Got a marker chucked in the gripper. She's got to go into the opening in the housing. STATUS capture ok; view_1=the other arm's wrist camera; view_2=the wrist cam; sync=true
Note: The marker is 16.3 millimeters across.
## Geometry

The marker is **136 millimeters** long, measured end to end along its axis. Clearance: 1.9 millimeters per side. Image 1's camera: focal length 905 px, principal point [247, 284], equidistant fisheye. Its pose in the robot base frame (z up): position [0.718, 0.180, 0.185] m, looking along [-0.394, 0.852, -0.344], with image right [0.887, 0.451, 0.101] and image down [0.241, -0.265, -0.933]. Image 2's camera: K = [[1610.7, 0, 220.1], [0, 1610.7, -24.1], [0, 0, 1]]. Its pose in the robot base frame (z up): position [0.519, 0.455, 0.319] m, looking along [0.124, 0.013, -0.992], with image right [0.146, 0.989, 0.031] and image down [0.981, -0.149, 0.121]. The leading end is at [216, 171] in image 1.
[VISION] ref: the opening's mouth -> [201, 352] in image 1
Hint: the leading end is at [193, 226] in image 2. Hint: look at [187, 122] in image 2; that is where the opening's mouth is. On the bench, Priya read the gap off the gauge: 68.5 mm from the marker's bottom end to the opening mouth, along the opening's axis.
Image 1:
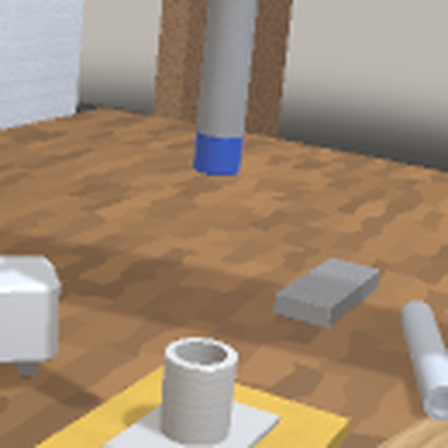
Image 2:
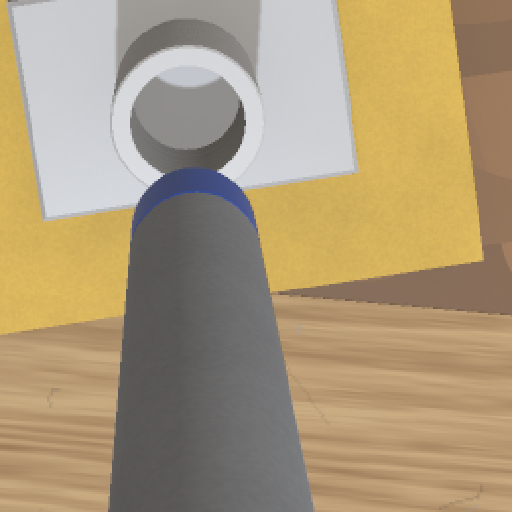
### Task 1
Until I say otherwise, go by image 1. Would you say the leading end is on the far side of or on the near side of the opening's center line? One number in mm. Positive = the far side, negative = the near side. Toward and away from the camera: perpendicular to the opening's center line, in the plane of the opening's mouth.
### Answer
1

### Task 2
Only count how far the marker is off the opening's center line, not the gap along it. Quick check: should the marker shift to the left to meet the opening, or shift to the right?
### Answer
It should shift to the right.

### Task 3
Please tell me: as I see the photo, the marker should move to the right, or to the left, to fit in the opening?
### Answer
To the right

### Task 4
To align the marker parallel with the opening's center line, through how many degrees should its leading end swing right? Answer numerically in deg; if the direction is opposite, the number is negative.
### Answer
0

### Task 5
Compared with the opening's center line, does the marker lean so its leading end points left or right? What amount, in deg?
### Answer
0°
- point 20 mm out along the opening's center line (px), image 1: [205, 302]
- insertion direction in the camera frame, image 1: [-0.10, 0.93, 0.34]
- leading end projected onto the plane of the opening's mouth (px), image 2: [187, 117]
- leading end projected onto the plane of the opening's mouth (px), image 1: [199, 352]
